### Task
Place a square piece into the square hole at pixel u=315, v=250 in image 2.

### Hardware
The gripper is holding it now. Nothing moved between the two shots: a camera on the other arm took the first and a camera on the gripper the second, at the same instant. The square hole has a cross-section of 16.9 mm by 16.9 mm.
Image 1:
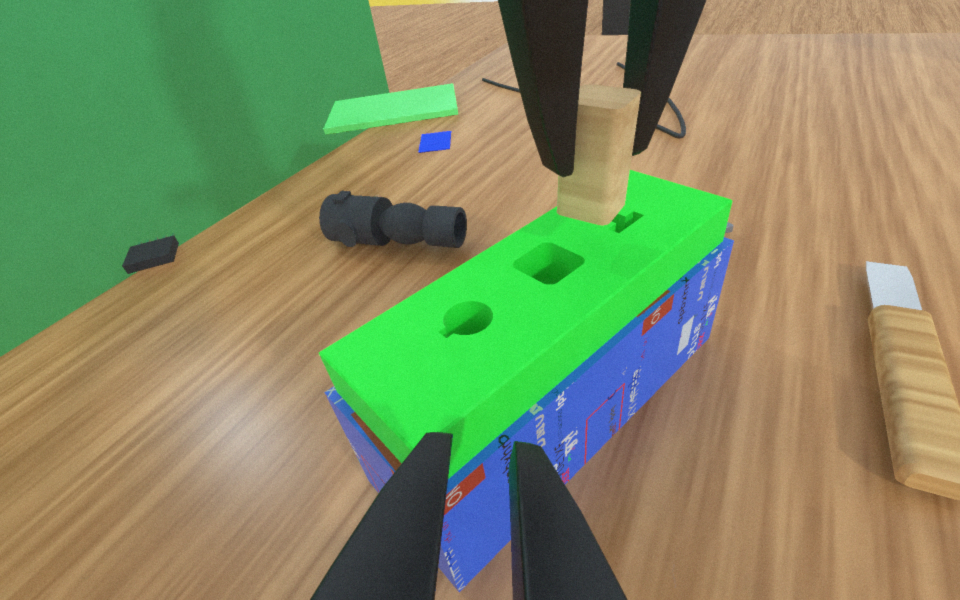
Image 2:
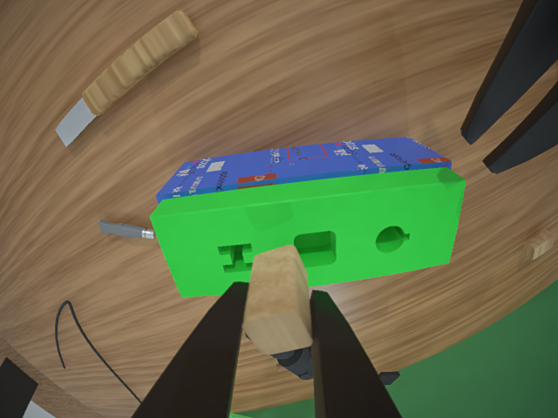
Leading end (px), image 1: (590, 207)
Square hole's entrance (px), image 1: (548, 262)
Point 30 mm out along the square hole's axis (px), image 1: (545, 168)
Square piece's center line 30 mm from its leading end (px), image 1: (601, 100)
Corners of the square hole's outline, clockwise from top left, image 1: (508, 264), (546, 240), (589, 259), (550, 287)
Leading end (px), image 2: (280, 267)
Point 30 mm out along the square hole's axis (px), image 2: (327, 304)
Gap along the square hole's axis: 13 mm
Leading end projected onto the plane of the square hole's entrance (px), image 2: (279, 245)
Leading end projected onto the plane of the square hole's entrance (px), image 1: (589, 246)

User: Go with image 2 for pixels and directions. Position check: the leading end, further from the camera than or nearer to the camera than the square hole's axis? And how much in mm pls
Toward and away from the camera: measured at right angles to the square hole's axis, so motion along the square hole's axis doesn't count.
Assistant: Nearer, 5 mm

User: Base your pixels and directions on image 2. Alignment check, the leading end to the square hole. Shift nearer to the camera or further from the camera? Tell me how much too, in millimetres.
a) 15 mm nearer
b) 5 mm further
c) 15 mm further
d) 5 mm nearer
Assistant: b

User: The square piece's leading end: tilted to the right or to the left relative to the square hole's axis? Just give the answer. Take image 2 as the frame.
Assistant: Right

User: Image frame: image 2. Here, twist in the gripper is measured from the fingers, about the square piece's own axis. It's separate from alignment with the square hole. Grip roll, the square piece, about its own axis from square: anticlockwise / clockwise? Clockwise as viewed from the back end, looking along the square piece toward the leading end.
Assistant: Anticlockwise

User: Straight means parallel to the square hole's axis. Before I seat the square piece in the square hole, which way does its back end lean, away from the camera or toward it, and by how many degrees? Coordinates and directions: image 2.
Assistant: Toward the camera, by 2 degrees.

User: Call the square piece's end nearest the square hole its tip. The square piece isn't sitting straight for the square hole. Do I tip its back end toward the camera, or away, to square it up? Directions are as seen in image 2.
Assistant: Away

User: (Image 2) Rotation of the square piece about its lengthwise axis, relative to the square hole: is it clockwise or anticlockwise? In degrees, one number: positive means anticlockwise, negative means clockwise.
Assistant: 15
